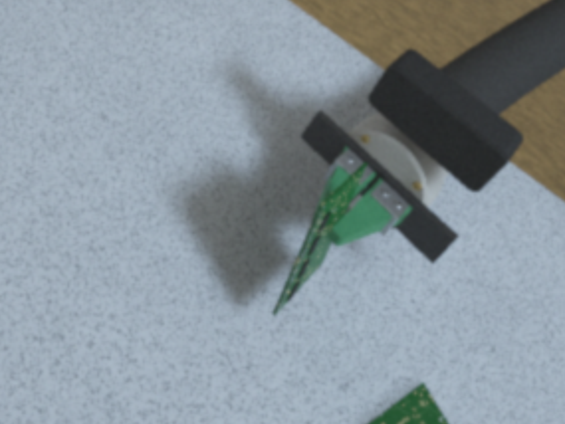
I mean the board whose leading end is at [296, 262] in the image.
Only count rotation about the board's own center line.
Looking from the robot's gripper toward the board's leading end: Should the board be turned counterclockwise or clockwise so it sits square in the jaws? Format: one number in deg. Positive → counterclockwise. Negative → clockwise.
11

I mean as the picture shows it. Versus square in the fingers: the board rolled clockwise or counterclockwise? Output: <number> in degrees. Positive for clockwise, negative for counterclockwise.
-11
